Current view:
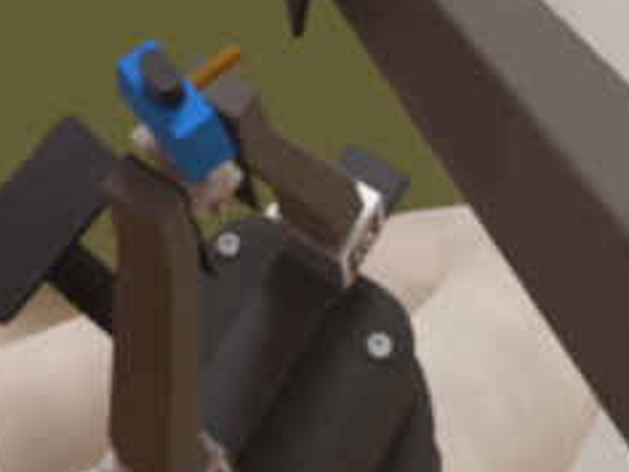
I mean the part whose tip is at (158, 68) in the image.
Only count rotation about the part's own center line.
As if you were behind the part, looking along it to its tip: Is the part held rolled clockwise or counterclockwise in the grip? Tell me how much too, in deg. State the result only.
Counterclockwise, 18°
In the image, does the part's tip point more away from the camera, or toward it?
Toward
